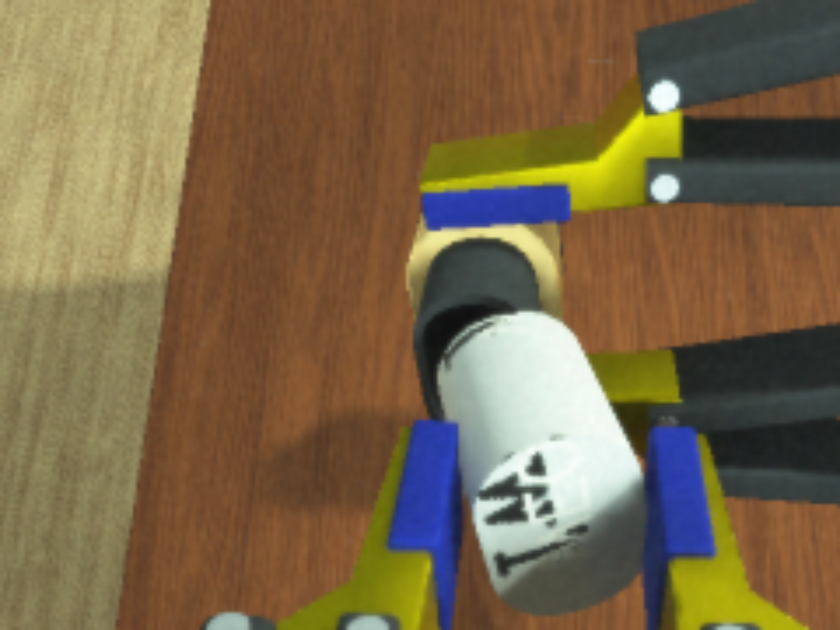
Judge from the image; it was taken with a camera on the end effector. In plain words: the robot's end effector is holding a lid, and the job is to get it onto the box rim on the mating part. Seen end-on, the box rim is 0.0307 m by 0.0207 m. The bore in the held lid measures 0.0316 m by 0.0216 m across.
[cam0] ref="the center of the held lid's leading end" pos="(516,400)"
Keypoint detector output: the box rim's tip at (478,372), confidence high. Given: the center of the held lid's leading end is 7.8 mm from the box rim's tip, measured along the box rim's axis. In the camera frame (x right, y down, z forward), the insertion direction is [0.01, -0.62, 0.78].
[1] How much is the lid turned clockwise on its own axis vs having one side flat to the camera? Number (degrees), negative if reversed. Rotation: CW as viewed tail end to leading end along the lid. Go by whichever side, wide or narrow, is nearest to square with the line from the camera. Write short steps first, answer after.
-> Across its leading end, its midline runs from (447,419) to (585,381)
Square to the camera, that would run from (449,425) to (583,375)
So it's rolled about 6° clockwise
Answer: 6
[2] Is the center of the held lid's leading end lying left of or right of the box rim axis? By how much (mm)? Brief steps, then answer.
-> Leading end at (516,400), box rim at (478,372)
Gap along the axis ≈ 7.8 mm
Pushed straight on, it lands at (518,373)
Its miss has a component of 40.5 px right
Scale that way ≈ 5.79 px/mm
Offset = 40.5 / 5.79 = 7.0 mm
Answer: right, 7.0 mm
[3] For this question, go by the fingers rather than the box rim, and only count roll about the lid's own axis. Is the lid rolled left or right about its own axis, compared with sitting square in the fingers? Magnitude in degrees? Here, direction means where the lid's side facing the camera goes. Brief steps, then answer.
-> Across its leading end, its midline runs from (447,419) to (585,381)
Square in the fingers, that would run from (445,409) to (585,391)
So it's rolled about 10° left
Answer: left, 10°
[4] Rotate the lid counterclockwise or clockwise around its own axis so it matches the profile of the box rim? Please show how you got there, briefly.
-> Across its leading end, its midline runs from (447,419) to (585,381)
Matched to the box rim, that would run from (446,415) to (585,385)
So it's rolled about 5° counterclockwise
Answer: clockwise
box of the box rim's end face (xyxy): [412, 294, 539, 442]
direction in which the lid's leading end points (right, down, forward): [-0.24, -0.61, 0.76]
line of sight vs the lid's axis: 37°
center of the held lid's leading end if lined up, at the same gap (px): (474,399)
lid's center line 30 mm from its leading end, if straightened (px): (507,523)
